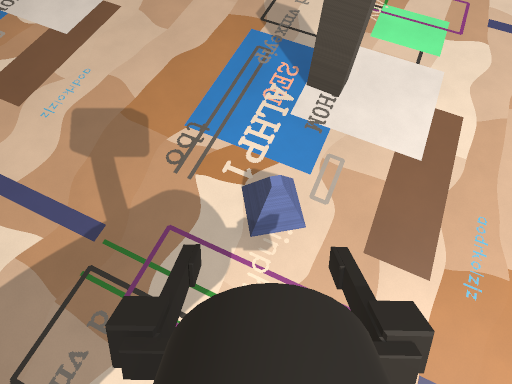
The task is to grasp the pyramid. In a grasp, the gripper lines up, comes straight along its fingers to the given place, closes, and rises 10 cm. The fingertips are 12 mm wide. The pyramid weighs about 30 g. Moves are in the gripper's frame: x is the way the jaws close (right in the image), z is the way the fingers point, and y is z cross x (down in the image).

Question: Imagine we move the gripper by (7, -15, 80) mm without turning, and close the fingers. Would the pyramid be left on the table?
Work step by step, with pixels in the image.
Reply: Open fingertips: (229, 177) and (316, 179)
Their height above the table: 32 mm
Way in: clear.
The fingers overlap it by 17 mm from their tips.
Width at the pads: 19 mm
Once gripped, the pads press on it about 25° from head-on.
Weight: about 30 g
Center of mass: (273, 199)
The pads can hold that.
Answer: No.
